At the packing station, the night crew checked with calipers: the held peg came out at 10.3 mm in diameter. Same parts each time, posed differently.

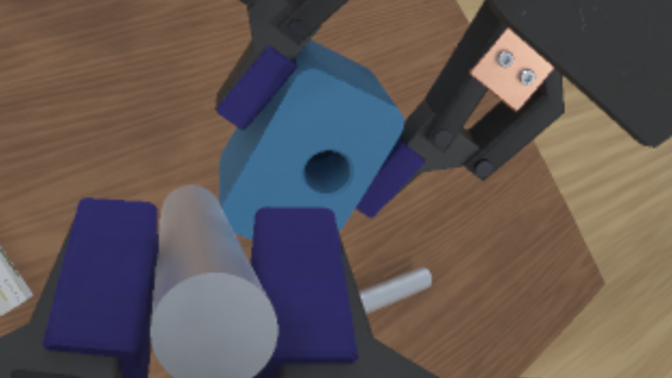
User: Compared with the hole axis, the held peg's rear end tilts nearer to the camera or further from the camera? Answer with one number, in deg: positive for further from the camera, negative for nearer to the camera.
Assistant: -18
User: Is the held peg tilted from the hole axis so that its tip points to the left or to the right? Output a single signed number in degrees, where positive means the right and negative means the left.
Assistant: -7
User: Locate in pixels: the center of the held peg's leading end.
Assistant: (191, 214)
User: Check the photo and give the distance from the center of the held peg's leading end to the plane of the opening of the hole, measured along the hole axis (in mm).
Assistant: 50 mm

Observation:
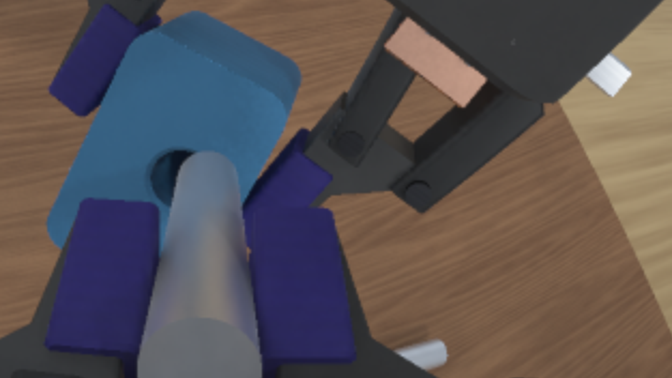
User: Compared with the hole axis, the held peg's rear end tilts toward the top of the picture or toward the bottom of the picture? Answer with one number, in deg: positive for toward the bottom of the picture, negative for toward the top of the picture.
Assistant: -6
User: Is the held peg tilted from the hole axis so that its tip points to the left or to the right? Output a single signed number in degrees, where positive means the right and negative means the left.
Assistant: -11
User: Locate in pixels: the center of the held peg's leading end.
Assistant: (207, 180)
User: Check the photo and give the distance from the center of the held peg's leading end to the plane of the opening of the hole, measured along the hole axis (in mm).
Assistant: 1 mm

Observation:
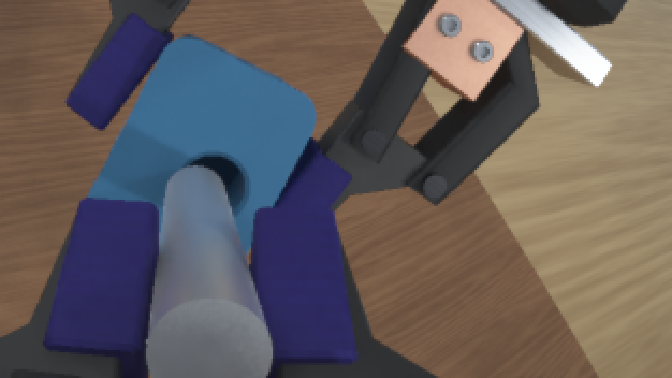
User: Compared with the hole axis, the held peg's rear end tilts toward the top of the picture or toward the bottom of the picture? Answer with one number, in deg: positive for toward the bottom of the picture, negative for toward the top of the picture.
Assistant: -2
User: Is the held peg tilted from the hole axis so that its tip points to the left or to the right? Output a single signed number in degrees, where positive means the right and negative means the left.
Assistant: -1
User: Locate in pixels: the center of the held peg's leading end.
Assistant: (195, 195)
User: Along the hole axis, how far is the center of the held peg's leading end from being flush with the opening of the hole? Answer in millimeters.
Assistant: Hard to tell from nearly end-on: about 0 to 13 mm. A side view would help.

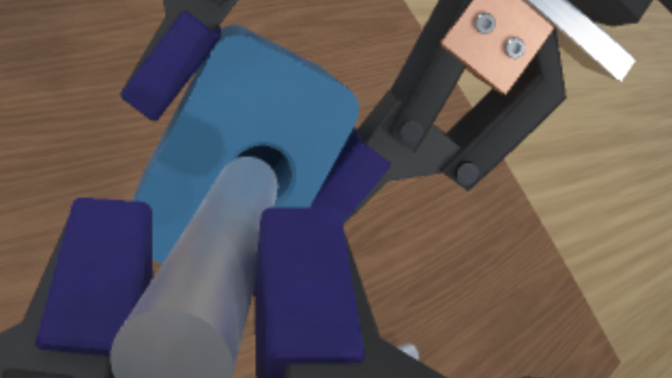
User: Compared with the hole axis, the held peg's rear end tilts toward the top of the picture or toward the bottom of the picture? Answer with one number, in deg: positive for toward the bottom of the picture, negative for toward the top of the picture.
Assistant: -3
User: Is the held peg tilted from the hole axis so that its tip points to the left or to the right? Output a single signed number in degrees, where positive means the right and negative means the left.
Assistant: 8
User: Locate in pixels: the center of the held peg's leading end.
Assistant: (247, 186)
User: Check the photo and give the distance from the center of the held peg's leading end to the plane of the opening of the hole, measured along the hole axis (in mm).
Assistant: 12 mm

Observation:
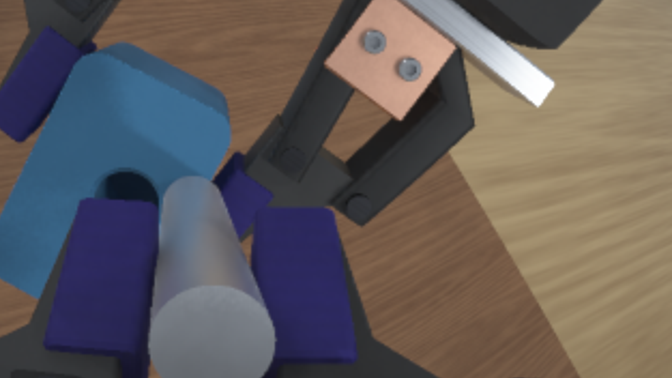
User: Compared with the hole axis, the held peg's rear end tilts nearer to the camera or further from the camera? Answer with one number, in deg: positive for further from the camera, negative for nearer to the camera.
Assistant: -6
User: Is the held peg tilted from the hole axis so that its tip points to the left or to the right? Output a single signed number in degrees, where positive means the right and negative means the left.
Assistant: -1
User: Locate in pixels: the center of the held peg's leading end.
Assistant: (192, 205)
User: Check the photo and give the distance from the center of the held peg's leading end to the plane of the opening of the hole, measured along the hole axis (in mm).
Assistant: 1 mm

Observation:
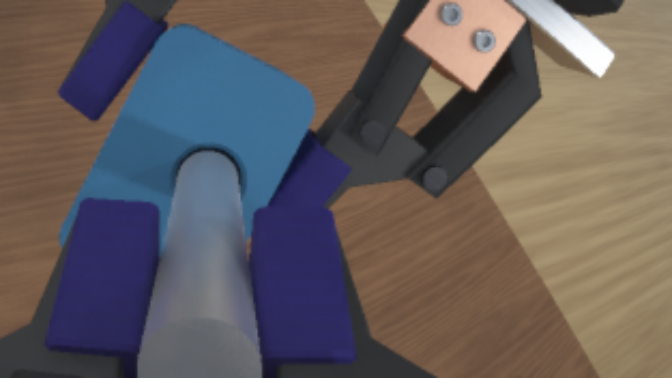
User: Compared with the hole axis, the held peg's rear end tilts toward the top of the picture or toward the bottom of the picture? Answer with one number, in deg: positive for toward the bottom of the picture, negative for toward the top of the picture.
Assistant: 1
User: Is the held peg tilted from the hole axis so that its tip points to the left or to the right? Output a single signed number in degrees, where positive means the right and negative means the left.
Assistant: 2
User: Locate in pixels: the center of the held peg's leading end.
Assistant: (207, 180)
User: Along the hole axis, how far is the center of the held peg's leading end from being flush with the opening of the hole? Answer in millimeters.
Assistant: Hard to tell from nearly end-on: about 0 to 10 mm. A side view would help.

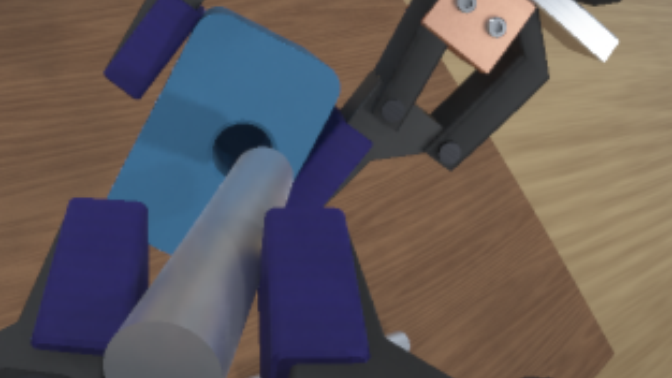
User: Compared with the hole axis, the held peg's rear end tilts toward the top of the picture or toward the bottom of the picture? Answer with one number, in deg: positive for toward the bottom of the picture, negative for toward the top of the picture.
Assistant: -1
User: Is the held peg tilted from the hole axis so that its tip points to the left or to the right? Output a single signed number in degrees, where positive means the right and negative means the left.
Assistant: 10
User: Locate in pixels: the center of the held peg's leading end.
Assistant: (262, 176)
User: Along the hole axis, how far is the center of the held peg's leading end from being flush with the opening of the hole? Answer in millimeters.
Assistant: Hard to tell from nearly end-on: about 9 to 24 mm. A side view would help.
